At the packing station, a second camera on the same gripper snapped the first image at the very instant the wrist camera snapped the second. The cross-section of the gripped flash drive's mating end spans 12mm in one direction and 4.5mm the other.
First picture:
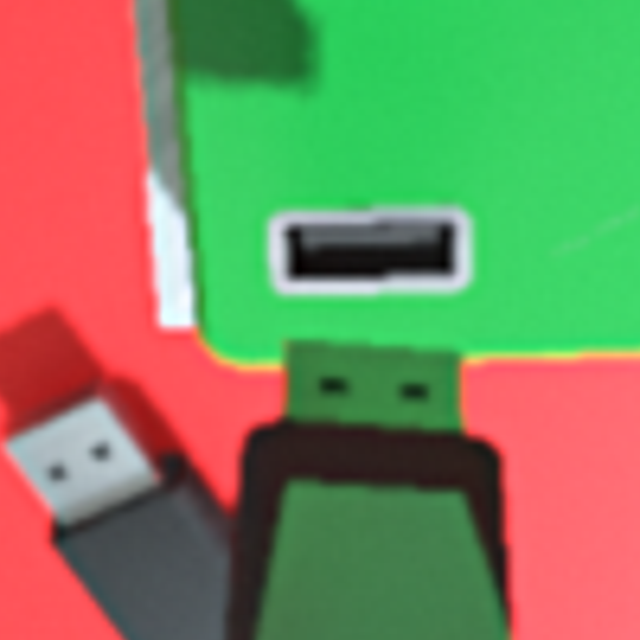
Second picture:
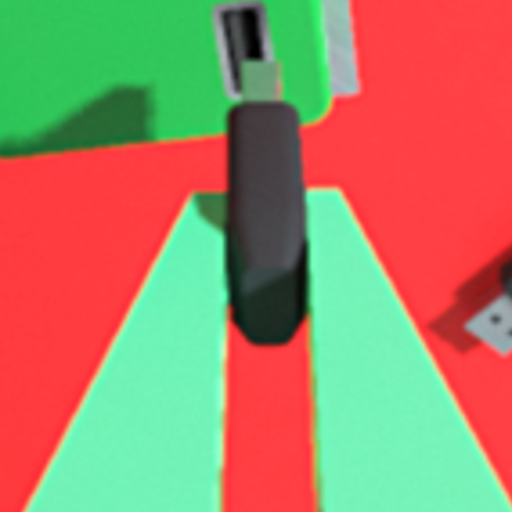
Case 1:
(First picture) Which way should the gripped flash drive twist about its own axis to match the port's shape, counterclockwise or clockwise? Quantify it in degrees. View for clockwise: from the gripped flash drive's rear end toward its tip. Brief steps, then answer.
Across its tip, its midline runs from (282,363) to (460,377)
Matched to the port, that would run from (282,372) to (460,367)
So it's rolled about 7° clockwise
=> 7° counterclockwise

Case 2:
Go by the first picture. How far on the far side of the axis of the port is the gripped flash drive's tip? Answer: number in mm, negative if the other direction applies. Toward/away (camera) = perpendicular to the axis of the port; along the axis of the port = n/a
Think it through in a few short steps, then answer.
The first picture: tip at (371,370), port at (370,251)
The second picture: tip at (260,103), port at (245,50)
Let g be the gap along the axis, d the offset away from the first picture's camera, and s the offset to the right in the first picture
s ≈ 0.0 mm
In the first picture it looks 8.0 mm out along the axis: 0.5 g + 0.87 d = 8.0
In the second picture it looks 1.8 mm across the axis (right is positive): 0.99 d - 0.11 s = 1.8
Solving: g = 12.8 mm, d = 1.8 mm
=> 1.8

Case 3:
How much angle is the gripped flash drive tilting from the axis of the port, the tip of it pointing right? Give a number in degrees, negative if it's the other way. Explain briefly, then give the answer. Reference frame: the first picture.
Tip at (371,370)
10 mm back along its center line: (370,455)
If it were straight, that would be at (372,453)
The difference has a component of 1.9 px left
At about 15.55 px/mm, that's 1.9 / 15.55 = 0.1 mm
Its rear end leans asin(0.1 / 10) = 1° that way, so its tip points right
=> 1
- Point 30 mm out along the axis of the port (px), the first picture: (372,494)
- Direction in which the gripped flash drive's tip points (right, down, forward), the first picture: [0.00, -0.59, 0.81]
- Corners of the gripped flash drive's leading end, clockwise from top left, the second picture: (240,60), (279,59), (279,144), (242,145)
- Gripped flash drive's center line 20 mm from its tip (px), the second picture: (264,203)
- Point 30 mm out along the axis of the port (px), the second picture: (245,188)
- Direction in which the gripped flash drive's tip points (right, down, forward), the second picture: [-0.03, -0.59, 0.81]
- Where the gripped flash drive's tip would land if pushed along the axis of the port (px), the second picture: (259,49)
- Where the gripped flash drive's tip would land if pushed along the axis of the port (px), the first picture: (371,273)
